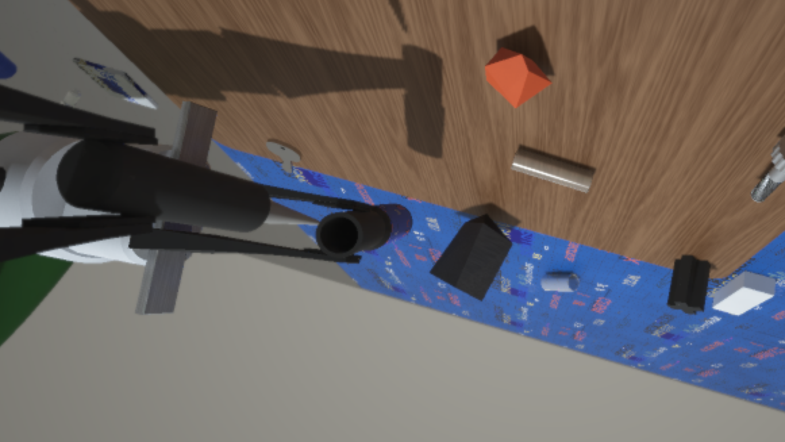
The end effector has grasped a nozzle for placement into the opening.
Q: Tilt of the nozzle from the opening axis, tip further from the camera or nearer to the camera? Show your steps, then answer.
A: Tip at (317, 222)
50 mm back along its center line: (220, 201)
If it were straight, that would be at (254, 231)
The difference has a component of 29.9 px further from the camera
At about 3.62 px/mm, that's 29.9 / 3.62 = 8.3 mm
Its back end leans asin(8.3 / 50) = 10° that way, so its tip points nearer to the camera
Answer: nearer
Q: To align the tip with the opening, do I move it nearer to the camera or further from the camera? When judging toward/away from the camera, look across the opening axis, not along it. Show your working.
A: Tip at (317, 222), opening at (339, 235)
Gap along the axis ≈ 9.1 mm
Pushed straight in, it lands at (325, 221)
Its miss has a component of 10.6 px further from the camera
Scale that way ≈ 2.56 px/mm
Offset = 10.6 / 2.56 = 4.1 mm
Answer: nearer
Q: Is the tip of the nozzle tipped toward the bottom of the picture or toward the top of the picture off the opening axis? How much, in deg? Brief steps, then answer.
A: Tip at (317, 222)
50 mm back along its center line: (220, 201)
If it were straight, that would be at (254, 231)
The difference has a component of 36.5 px toward the top of the picture
At about 3.48 px/mm, that's 36.5 / 3.48 = 10.5 mm
Its back end leans asin(10.5 / 50) = 12° that way, so its tip points toward the bottom of the picture
Answer: 12° down
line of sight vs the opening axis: 18°
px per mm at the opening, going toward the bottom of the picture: 2.5
